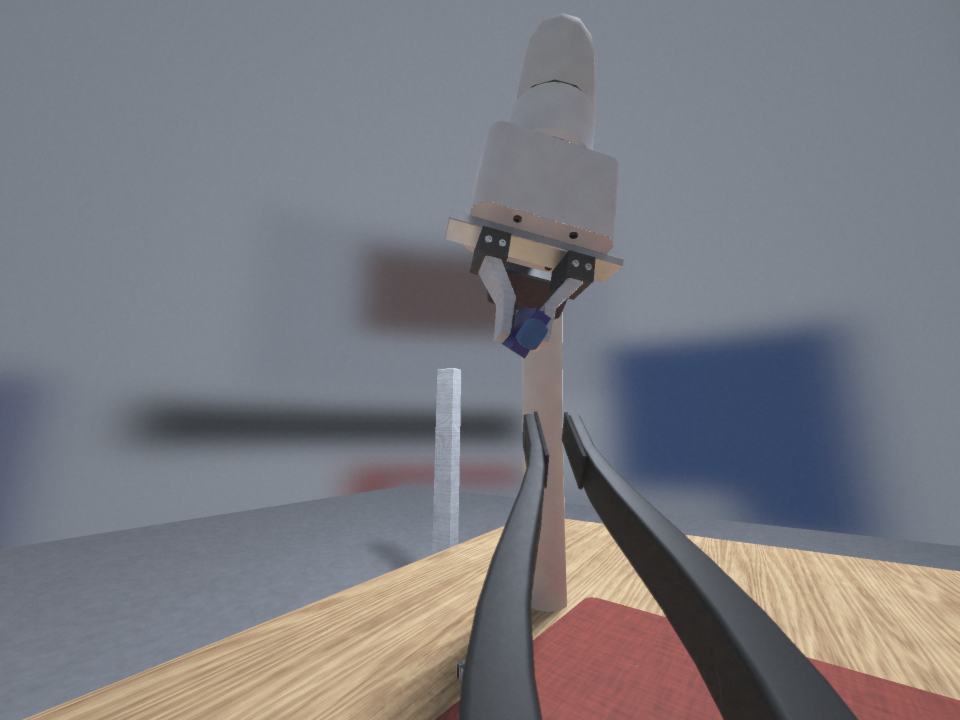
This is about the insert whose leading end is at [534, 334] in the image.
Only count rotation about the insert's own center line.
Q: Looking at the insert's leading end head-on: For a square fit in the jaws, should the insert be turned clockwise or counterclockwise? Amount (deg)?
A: 20° counterclockwise
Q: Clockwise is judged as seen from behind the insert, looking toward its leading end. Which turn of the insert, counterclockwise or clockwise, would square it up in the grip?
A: clockwise
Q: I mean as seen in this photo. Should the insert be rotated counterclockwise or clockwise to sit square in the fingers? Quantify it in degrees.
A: 20° counterclockwise
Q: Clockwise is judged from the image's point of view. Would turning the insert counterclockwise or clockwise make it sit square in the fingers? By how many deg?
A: 20° counterclockwise
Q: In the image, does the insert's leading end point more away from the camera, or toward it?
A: toward
